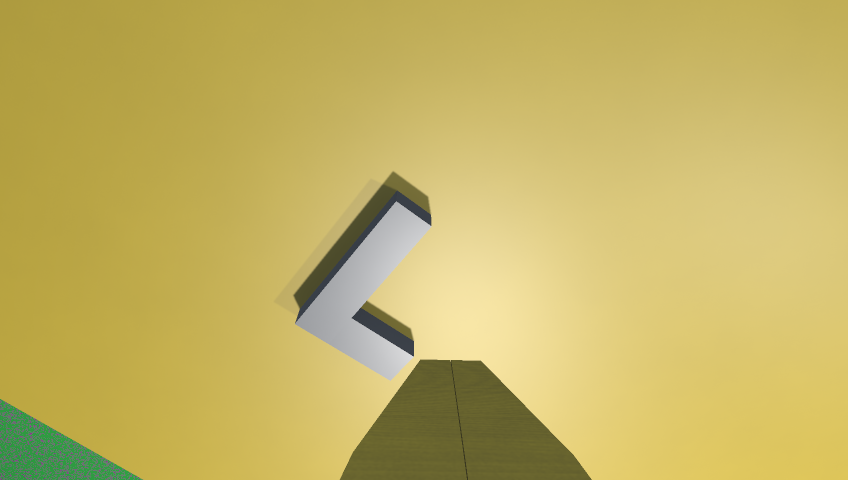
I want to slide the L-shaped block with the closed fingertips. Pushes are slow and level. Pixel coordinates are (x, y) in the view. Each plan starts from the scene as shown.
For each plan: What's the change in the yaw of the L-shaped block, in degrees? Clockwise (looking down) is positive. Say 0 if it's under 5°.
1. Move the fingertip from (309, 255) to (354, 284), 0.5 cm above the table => 0
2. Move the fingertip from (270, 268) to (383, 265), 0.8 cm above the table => 28
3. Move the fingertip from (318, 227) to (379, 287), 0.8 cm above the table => 23
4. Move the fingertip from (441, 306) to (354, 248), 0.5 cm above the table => -32
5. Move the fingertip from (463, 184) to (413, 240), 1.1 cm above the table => 0
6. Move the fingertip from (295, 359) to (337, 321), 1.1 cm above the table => 0
